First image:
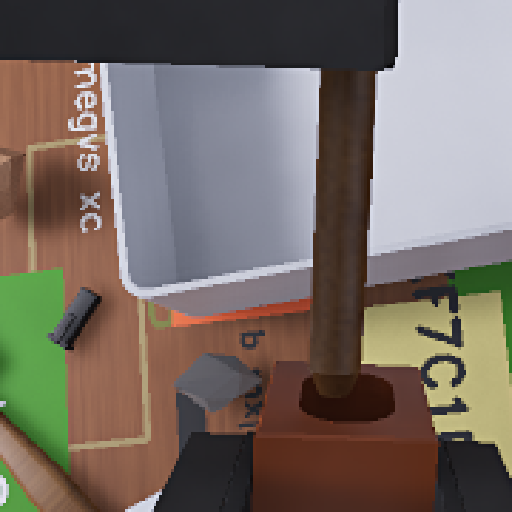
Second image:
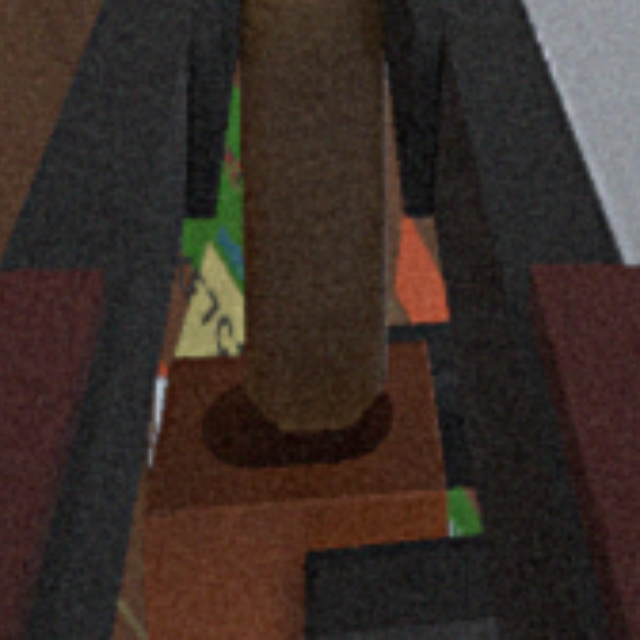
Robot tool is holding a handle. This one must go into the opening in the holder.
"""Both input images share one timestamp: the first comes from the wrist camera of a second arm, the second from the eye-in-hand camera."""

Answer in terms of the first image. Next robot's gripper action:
It's lined up and straight, so slide it straight in.

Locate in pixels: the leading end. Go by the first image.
(334, 386)

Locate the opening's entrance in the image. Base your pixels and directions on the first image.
(347, 395)

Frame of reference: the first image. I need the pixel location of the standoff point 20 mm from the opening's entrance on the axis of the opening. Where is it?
(354, 251)

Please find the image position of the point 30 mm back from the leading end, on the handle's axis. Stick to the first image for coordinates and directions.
(344, 160)

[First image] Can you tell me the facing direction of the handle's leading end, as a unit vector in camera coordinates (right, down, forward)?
[-0.07, 0.97, 0.23]

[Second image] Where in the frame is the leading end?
(316, 415)

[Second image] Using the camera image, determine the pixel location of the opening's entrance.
(298, 418)

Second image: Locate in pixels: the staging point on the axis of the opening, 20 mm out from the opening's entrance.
(296, 251)

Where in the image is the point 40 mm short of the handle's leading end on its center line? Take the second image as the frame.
(313, 65)

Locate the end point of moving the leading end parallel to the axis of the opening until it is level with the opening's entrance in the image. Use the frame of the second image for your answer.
(316, 430)

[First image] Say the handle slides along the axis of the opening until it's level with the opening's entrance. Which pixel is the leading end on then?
(333, 399)

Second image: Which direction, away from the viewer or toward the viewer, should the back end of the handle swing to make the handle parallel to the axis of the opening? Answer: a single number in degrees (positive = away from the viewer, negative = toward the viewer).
0
